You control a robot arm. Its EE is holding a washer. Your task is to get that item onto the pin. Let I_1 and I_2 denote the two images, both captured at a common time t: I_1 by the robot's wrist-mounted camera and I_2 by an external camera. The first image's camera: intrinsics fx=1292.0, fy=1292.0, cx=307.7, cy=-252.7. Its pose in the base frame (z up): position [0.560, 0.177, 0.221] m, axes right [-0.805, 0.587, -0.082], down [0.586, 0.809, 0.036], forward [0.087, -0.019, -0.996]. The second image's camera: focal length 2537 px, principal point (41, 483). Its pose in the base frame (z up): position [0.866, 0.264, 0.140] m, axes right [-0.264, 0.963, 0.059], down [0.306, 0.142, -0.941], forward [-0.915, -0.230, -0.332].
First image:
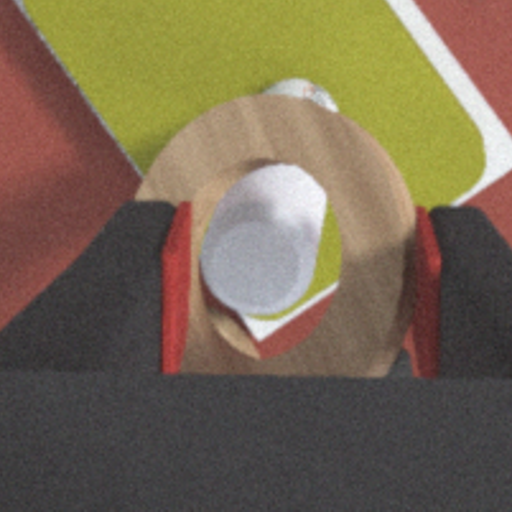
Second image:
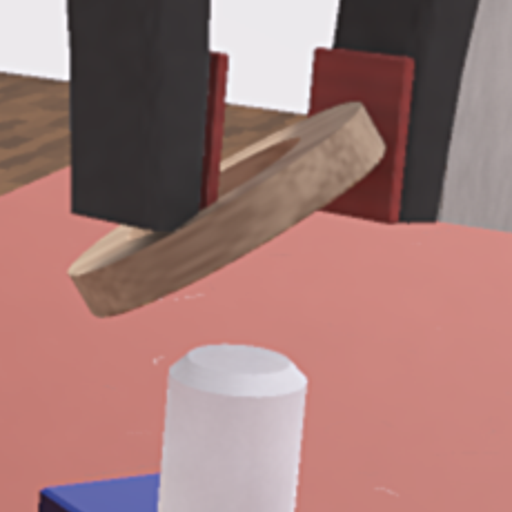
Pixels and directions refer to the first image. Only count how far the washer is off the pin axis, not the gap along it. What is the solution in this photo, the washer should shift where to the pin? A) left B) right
A
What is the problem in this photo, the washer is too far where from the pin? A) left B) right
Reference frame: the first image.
B
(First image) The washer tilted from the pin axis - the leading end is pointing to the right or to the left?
right
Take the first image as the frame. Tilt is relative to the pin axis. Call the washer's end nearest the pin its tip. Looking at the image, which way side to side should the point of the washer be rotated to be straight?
Left
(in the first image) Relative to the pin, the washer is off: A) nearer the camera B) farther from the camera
A
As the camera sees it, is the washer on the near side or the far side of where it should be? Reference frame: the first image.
the near side
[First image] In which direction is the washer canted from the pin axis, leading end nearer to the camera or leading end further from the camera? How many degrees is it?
21.6° further
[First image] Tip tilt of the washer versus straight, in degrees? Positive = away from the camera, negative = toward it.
+21.6°
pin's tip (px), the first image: (255, 264)
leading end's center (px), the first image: (277, 259)
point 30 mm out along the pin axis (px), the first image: (218, 395)
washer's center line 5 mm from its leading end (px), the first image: (257, 255)
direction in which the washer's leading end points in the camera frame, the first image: [0.43, 0.40, 0.81]
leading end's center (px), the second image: (238, 232)
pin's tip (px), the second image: (239, 359)
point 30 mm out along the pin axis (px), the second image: (264, 70)
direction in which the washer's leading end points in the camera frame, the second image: [0.51, 0.84, 0.18]
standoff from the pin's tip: 1.17 cm
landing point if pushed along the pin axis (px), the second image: (228, 339)
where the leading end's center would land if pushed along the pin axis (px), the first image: (287, 218)
